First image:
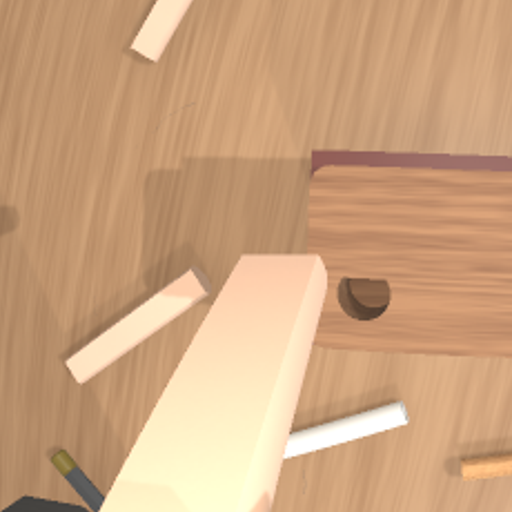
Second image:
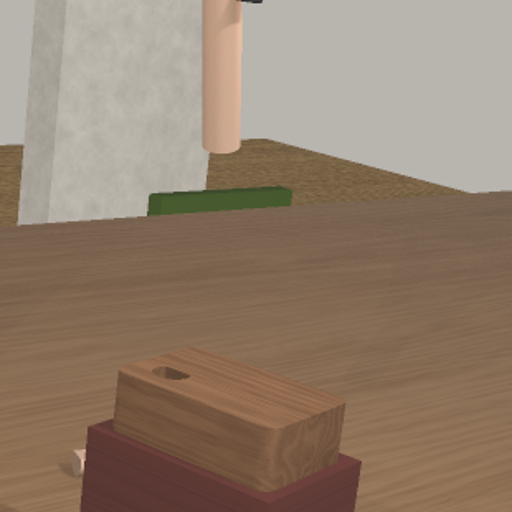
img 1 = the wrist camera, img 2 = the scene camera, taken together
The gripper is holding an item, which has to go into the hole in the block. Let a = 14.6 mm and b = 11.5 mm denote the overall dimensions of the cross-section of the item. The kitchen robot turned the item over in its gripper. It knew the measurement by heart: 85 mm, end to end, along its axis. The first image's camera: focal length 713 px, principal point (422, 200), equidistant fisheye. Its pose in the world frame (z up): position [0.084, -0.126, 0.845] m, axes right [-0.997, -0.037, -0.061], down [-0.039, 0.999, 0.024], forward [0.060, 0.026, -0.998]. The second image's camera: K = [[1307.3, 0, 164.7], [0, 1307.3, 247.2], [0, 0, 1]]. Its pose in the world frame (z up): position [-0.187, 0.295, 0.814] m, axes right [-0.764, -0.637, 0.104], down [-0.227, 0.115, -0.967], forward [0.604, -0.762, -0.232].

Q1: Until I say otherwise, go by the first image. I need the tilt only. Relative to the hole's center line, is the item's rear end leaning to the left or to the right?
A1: right

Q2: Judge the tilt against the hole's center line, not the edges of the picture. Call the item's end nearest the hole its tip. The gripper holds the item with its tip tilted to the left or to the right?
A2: The tip is tilted to the left.

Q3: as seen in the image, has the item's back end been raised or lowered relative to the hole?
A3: it's been lowered.

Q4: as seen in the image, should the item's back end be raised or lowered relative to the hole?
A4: it should be raised.

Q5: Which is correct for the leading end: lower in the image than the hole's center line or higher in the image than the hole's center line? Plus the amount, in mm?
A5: higher, 16.3 mm

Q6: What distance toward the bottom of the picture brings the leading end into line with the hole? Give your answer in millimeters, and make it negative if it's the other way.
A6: +16.3

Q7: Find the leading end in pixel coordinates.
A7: (281, 279)

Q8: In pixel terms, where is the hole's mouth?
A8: (363, 294)

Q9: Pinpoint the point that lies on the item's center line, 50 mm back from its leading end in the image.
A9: (198, 487)

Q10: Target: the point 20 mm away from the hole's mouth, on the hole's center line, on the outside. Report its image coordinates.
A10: (352, 306)

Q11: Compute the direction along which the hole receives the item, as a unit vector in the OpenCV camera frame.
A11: [0.06, -0.02, 1.00]

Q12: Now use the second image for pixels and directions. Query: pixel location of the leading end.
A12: (221, 145)

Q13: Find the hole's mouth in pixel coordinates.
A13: (171, 373)

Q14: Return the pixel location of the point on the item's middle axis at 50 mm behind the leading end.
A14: (222, 22)

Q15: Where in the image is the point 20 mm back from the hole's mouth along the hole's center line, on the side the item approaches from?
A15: (176, 324)

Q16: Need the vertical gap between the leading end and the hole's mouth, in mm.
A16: 89.8 mm

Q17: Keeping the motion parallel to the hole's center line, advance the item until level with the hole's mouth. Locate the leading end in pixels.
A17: (195, 365)

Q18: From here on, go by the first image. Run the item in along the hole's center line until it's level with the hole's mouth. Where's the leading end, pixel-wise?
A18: (363, 236)

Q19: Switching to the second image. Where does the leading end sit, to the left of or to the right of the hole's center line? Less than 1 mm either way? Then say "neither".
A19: right

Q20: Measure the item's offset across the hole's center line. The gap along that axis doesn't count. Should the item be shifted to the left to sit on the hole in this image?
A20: Yes
